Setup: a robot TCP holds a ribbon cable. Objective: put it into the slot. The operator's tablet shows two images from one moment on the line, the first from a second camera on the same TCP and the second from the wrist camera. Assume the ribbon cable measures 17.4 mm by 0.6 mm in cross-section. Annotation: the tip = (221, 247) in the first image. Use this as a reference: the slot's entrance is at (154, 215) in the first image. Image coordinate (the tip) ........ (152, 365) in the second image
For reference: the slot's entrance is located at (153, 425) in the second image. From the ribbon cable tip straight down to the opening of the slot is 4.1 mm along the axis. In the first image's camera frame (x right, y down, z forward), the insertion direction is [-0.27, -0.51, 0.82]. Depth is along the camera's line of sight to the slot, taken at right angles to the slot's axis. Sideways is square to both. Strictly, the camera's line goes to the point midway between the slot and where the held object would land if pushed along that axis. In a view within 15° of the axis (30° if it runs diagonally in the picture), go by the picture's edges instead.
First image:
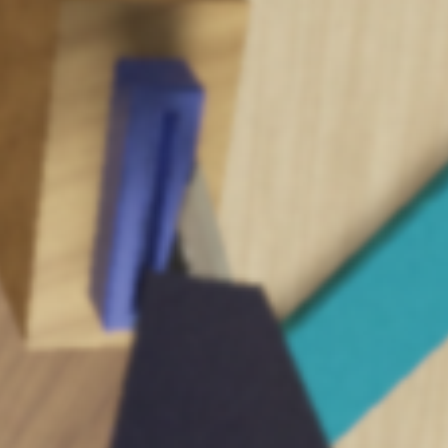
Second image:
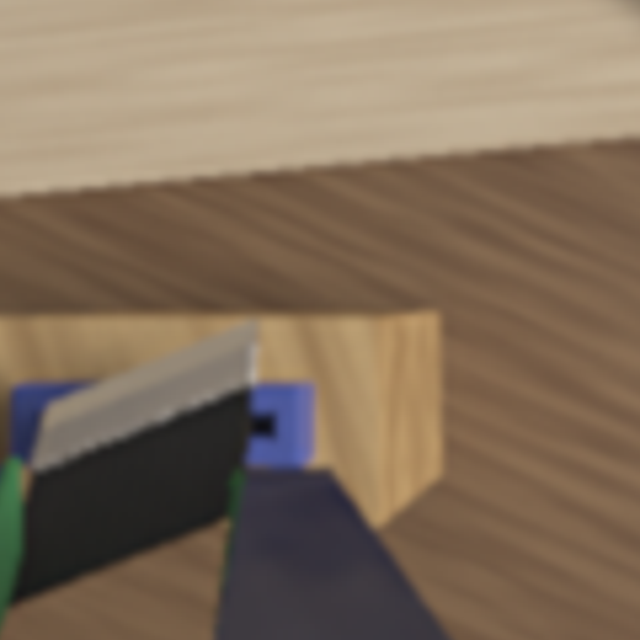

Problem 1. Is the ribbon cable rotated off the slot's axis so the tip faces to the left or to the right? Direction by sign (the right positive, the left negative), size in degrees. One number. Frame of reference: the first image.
25
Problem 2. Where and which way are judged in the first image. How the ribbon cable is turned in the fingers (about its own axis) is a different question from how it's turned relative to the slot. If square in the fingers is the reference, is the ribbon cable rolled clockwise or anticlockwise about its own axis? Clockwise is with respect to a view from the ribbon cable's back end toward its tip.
anticlockwise
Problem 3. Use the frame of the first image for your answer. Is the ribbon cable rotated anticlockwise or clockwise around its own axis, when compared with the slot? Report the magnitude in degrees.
22 degrees anticlockwise
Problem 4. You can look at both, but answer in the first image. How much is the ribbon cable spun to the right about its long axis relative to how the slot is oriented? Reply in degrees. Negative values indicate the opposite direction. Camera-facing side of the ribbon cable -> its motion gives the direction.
-22
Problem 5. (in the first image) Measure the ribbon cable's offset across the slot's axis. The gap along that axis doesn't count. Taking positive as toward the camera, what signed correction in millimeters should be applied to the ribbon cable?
+3.5 mm
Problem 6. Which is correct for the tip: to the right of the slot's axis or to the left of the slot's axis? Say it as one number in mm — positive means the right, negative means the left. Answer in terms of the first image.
3.4
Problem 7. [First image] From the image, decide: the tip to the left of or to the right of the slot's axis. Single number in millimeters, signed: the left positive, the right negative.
-3.4
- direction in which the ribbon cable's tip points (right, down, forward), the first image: [0.17, -0.60, 0.78]
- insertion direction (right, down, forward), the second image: [0.17, 0.11, 0.98]
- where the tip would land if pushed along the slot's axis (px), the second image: (166, 363)
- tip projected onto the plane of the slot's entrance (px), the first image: (206, 223)
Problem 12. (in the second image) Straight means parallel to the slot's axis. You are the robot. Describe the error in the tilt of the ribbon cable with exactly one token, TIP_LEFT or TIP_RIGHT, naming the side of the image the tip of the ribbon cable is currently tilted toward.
TIP_LEFT
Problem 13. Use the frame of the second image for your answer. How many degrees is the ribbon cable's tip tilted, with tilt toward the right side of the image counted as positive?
-9°
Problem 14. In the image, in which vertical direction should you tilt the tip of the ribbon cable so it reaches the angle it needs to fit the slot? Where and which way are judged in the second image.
Down
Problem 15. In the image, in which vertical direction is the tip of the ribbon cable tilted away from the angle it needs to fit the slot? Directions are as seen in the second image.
Up
